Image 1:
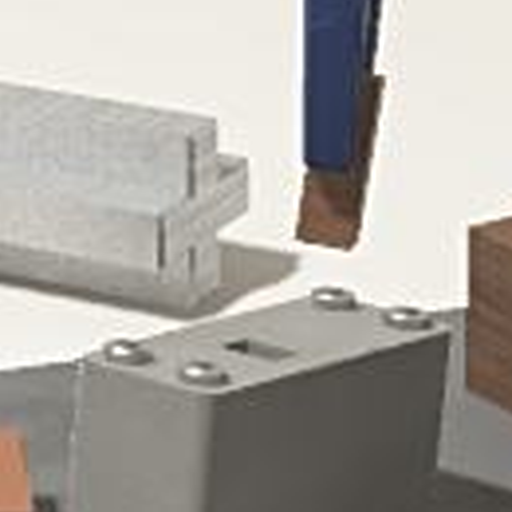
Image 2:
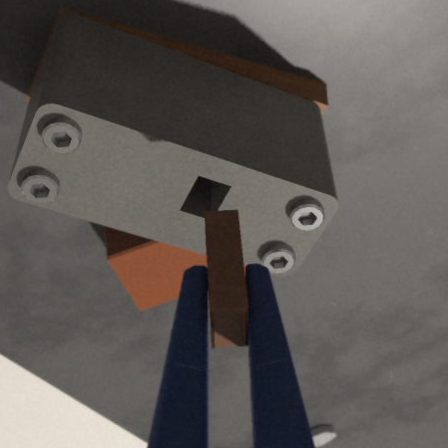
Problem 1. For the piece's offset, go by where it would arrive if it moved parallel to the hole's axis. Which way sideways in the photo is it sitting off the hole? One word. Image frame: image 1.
right
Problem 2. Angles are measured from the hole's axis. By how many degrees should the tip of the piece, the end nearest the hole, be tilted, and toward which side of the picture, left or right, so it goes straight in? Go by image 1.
3° to the right
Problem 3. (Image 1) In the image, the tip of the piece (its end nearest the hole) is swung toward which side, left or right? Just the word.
left
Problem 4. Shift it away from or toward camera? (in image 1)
Away
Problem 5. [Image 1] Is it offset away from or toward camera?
Toward
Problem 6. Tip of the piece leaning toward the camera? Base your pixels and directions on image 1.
No
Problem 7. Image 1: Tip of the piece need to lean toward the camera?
Yes
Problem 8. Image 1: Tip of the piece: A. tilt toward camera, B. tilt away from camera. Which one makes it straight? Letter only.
A
